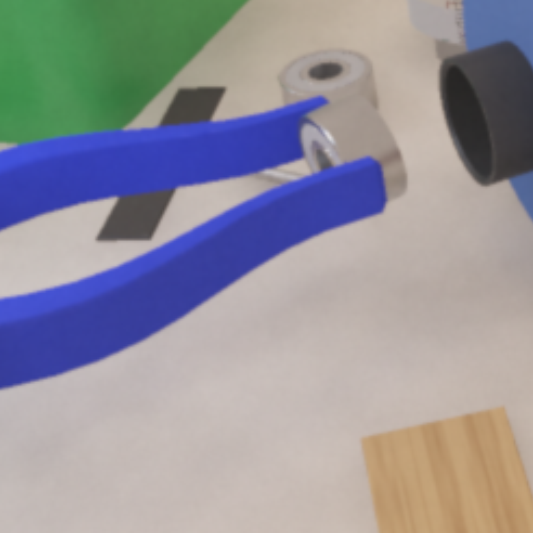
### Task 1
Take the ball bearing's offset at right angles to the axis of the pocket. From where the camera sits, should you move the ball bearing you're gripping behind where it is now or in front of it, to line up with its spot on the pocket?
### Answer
In front
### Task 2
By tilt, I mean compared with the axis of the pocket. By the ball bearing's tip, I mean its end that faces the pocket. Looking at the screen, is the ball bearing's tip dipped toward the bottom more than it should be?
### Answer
No
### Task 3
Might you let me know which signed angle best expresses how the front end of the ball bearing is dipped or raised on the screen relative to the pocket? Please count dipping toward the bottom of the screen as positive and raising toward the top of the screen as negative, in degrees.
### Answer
-9°
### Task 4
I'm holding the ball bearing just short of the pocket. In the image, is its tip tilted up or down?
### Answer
Up
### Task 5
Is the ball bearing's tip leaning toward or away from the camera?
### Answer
It's leaning away from the camera.
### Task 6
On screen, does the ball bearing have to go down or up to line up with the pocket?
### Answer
Down
